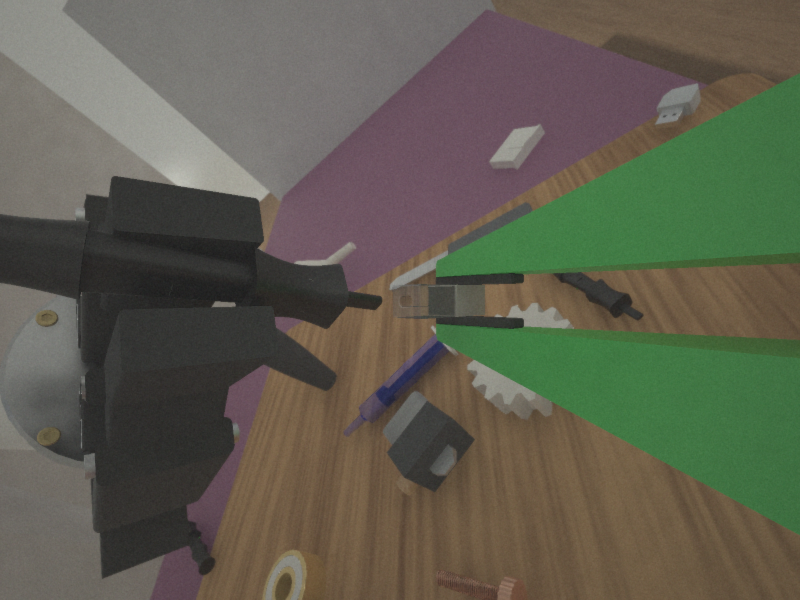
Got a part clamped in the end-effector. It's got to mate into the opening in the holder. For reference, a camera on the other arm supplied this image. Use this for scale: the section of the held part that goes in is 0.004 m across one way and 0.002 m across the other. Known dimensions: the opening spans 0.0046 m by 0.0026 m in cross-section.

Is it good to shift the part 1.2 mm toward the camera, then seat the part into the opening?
No. That move goes the wrong way. Swing the part's rear end 8.1 degrees down in the image and 2.8 degrees toward the camera, pivoting on its leading end. Turn it 34.5 degrees clockwise, as seen from its rear end. Move the part 1.2 mm away from the camera. Then push it straight in.
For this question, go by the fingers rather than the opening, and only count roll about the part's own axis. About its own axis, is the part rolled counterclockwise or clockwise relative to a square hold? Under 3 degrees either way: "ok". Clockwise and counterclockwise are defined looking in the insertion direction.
Counterclockwise
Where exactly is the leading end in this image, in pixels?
x=377, y=303
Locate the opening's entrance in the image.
x=405, y=301
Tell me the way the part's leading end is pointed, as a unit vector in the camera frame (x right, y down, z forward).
[0.78, 0.12, 0.62]
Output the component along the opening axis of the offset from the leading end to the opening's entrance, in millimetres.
8.8
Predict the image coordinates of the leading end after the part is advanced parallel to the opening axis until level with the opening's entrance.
x=408, y=302
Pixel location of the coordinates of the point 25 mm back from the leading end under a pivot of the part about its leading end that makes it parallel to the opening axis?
x=261, y=306
